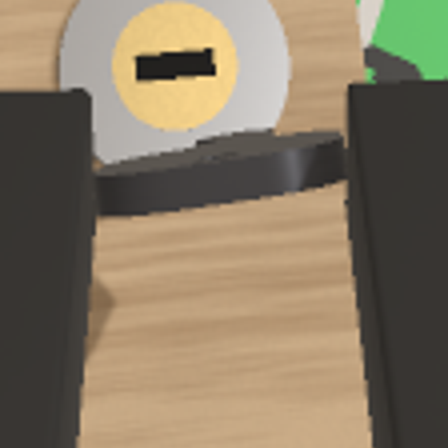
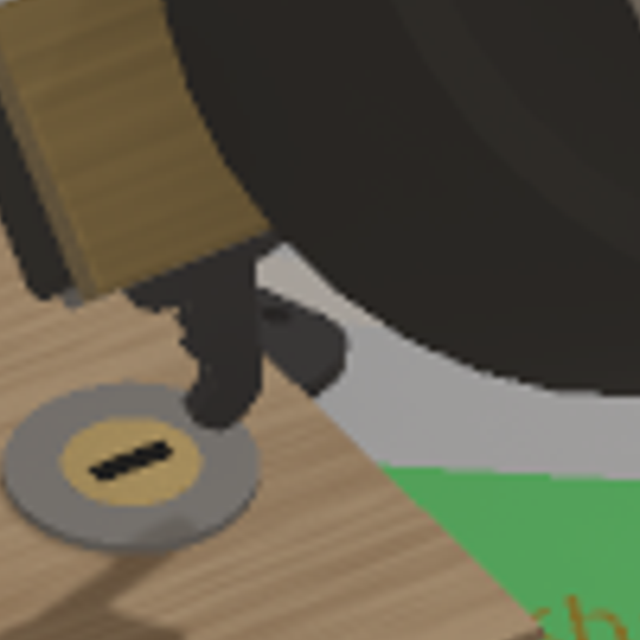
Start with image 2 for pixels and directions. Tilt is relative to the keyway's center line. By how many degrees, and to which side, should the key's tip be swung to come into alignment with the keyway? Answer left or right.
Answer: 3.1 degrees, left
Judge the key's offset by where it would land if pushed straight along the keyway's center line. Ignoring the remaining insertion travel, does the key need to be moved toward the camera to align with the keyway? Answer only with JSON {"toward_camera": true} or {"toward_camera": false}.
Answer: {"toward_camera": false}
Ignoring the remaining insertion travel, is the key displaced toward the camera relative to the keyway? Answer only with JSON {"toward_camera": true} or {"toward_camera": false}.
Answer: {"toward_camera": true}
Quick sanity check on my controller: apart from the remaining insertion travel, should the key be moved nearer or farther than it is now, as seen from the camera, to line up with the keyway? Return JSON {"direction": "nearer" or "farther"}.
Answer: {"direction": "farther"}
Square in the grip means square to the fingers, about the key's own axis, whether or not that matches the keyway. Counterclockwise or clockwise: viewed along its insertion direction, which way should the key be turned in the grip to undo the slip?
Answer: It should be turned clockwise in the grip.
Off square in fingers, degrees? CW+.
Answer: -6.9°
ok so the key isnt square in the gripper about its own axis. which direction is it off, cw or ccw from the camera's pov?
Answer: ccw
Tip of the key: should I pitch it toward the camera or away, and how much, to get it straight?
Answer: Toward, 14.1°
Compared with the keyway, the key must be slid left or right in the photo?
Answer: Left
